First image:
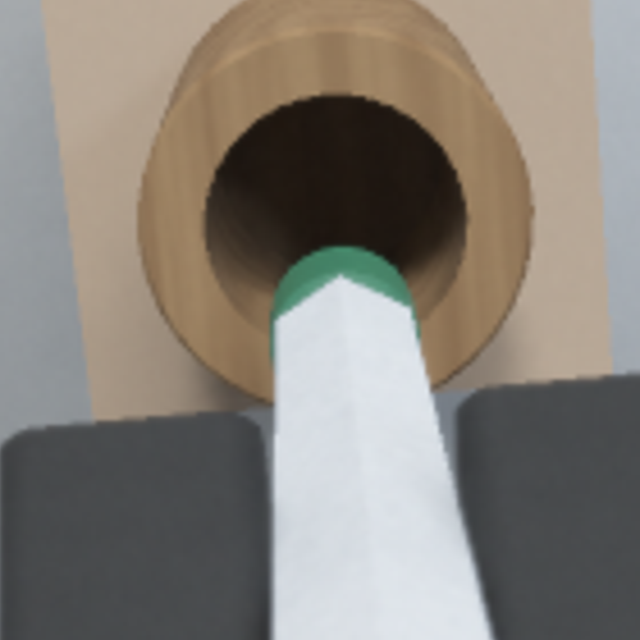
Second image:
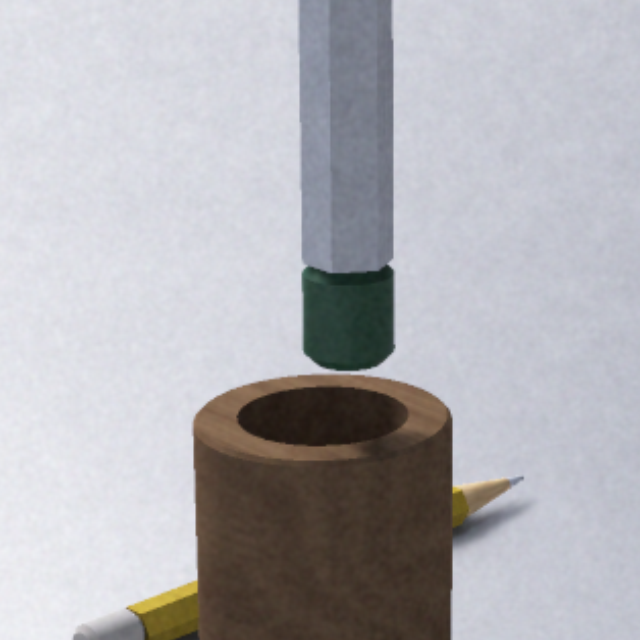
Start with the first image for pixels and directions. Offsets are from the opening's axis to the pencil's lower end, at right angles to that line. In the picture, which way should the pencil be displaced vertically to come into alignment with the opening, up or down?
Up
